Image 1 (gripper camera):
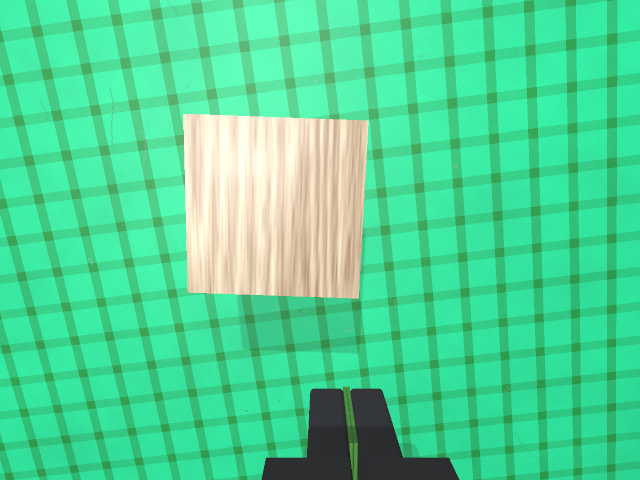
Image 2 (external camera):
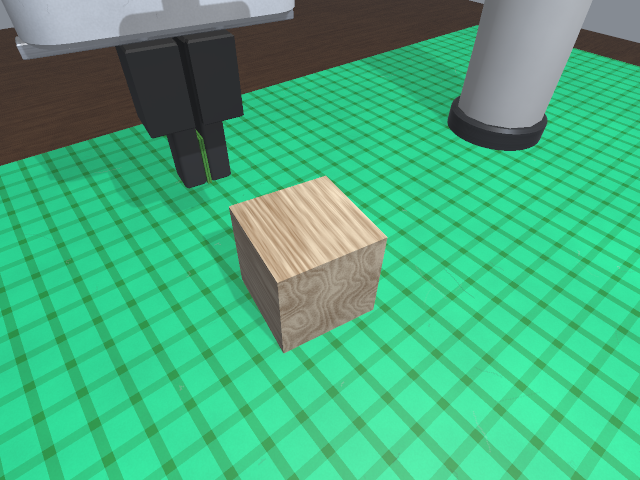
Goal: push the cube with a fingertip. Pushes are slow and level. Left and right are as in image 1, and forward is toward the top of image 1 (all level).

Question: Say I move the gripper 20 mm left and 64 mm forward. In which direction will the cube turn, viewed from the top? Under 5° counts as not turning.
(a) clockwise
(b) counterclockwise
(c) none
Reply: c
